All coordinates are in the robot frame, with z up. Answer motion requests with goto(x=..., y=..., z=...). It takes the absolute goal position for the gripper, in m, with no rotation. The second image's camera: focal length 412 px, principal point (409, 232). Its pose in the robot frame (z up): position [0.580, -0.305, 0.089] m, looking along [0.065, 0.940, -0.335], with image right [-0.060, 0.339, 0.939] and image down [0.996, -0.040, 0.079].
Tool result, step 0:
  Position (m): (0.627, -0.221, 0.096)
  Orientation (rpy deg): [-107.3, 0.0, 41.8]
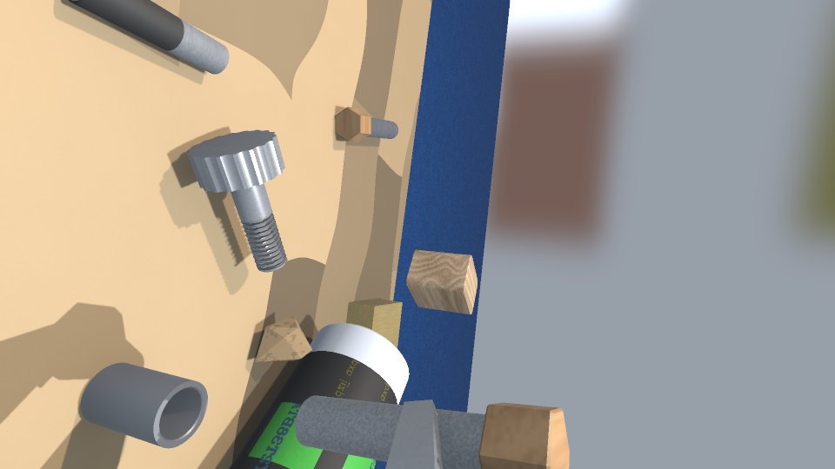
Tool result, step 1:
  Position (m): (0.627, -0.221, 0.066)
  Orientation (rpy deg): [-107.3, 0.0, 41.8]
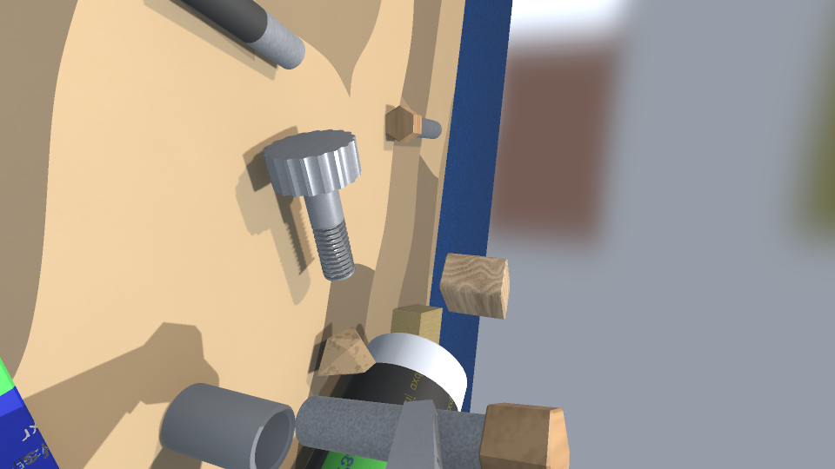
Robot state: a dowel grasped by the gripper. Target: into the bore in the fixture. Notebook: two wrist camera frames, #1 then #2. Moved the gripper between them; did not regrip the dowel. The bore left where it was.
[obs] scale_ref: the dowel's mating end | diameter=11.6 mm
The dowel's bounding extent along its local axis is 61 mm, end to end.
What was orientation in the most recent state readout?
[-107.3, 0.0, 41.8]
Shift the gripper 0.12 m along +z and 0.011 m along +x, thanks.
goto(x=0.638, y=-0.221, z=0.186)
